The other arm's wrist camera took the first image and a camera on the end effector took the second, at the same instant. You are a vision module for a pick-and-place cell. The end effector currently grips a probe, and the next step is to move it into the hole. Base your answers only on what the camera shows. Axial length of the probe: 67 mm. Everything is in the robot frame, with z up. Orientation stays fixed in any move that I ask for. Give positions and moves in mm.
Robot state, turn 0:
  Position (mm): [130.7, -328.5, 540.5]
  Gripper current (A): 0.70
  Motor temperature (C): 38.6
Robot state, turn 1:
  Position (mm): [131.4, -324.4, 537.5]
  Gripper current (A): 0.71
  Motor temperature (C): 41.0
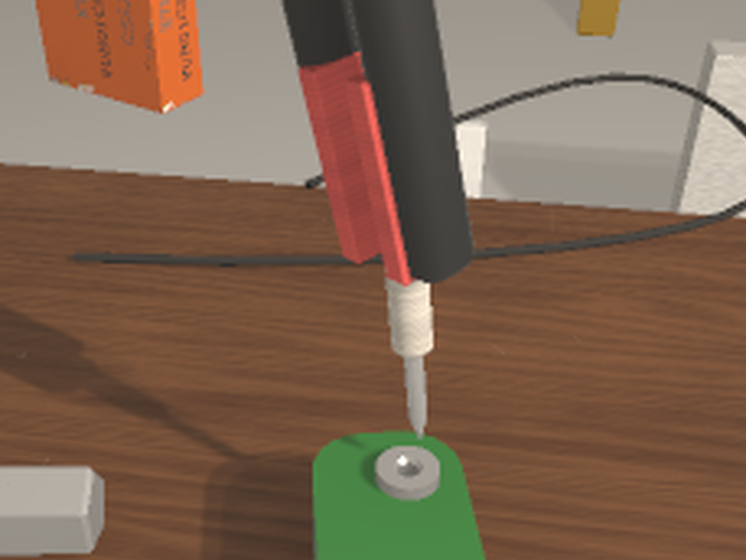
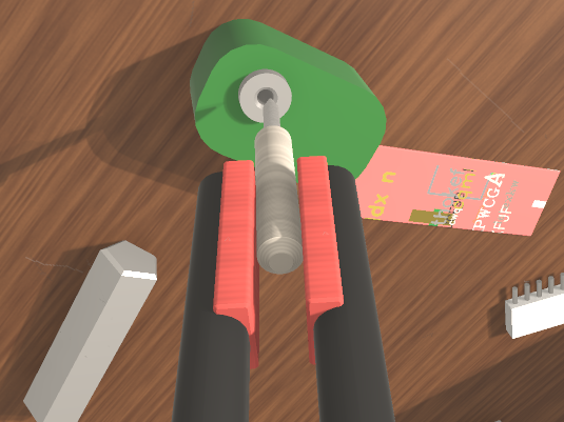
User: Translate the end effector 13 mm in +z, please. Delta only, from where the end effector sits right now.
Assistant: [0.0, 0.0, 13.0]

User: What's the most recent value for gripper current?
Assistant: 0.71 A
